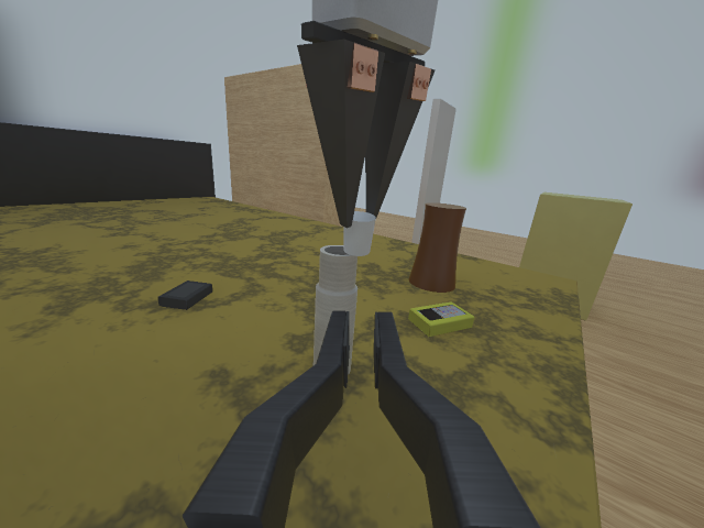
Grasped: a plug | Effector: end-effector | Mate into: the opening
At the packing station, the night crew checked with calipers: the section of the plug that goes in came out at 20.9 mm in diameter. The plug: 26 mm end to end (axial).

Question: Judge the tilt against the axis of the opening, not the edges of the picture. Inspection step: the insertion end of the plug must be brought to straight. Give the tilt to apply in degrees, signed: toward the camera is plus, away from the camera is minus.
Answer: 8°
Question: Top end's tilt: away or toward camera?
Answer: toward
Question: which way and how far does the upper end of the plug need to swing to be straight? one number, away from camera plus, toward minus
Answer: +8°
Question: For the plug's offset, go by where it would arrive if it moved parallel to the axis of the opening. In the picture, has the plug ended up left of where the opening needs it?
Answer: No
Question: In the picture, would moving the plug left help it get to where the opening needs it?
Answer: Yes
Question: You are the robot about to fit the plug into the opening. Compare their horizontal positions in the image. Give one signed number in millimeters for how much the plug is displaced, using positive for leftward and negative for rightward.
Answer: -12.8 mm
